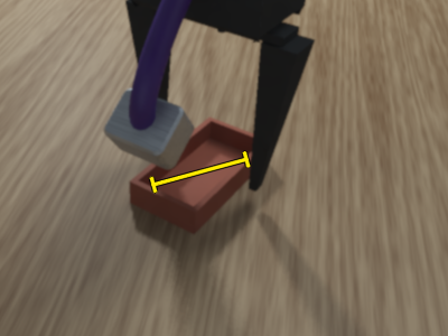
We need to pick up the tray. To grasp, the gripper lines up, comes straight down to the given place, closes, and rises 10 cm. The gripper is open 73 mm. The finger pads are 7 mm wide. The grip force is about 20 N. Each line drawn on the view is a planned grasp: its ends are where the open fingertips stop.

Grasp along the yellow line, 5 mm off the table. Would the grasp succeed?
No
